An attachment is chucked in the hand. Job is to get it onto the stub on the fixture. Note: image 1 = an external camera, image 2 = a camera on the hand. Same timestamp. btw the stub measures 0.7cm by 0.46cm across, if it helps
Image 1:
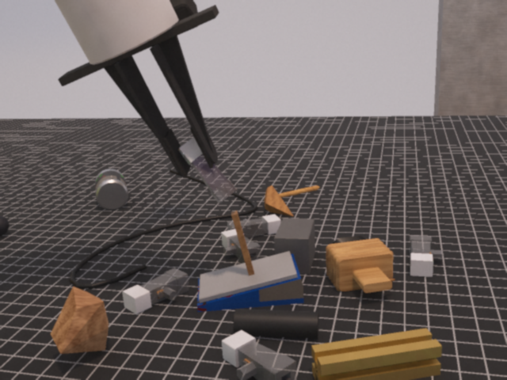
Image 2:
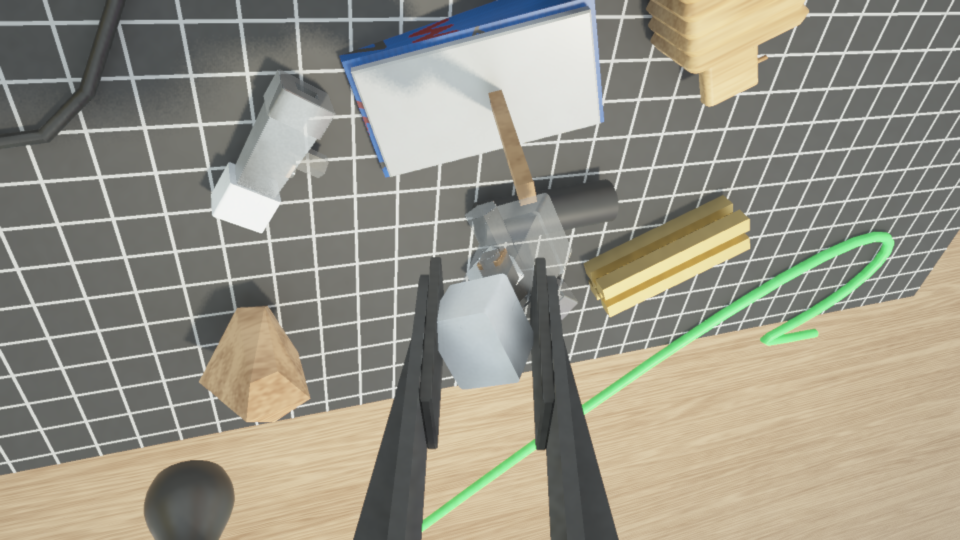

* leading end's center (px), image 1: [227, 196]
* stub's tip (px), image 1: [234, 212]
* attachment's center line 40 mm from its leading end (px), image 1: [194, 154]
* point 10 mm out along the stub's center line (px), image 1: [230, 200]
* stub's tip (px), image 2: [527, 193]
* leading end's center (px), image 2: [533, 229]
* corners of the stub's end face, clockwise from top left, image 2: [516, 185], [533, 181], [537, 201], [520, 205]
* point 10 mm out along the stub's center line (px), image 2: [534, 216]
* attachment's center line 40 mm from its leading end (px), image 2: [487, 322]
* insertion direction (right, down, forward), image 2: [-0.14, -0.68, 0.72]
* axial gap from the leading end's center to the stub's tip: 14 mm
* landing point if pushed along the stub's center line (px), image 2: [523, 197]
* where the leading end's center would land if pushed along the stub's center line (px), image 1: [232, 213]

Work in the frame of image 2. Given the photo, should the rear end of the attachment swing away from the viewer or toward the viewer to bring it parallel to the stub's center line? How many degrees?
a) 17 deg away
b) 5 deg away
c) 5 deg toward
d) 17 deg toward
a

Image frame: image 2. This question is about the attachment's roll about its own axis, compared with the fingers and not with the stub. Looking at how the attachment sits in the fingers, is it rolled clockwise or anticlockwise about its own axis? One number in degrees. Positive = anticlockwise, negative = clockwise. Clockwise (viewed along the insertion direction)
25

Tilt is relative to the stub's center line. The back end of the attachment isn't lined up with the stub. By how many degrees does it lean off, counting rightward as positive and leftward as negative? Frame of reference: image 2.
-22°

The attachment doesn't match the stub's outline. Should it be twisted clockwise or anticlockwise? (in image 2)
clockwise

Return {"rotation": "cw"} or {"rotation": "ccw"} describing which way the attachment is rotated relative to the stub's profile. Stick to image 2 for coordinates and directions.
{"rotation": "ccw"}

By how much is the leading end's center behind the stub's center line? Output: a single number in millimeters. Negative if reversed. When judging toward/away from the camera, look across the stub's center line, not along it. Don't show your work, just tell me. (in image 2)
1

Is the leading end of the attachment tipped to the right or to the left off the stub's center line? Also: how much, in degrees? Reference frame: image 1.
right, 22 deg

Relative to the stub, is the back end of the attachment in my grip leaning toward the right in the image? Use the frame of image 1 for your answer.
No
